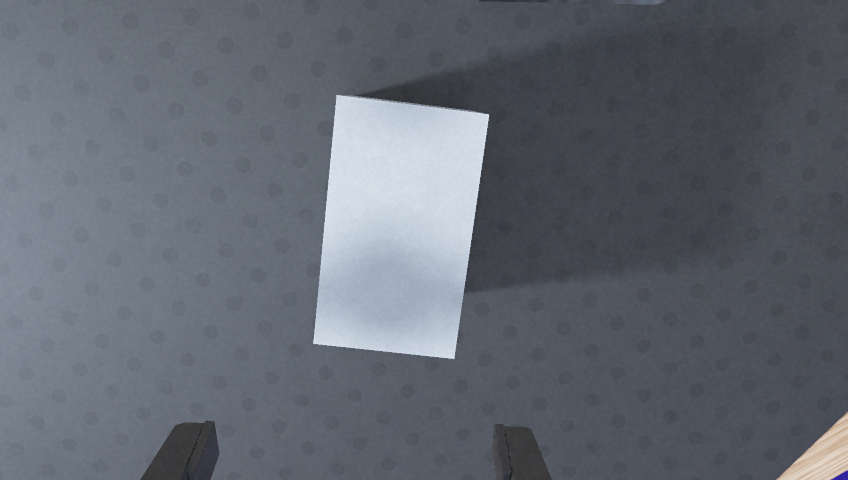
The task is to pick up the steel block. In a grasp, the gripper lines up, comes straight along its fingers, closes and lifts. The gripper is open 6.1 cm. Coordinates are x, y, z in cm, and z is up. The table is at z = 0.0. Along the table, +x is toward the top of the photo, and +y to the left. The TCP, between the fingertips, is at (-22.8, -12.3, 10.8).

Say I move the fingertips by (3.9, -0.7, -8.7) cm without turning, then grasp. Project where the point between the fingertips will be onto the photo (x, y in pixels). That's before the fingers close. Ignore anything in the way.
(394, 204)

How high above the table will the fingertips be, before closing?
2.1 cm

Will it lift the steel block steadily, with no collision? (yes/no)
yes

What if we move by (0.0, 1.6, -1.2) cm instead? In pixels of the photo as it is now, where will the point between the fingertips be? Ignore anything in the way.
(292, 413)

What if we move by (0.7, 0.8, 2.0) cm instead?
(306, 456)

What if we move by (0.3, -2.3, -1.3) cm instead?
(456, 397)
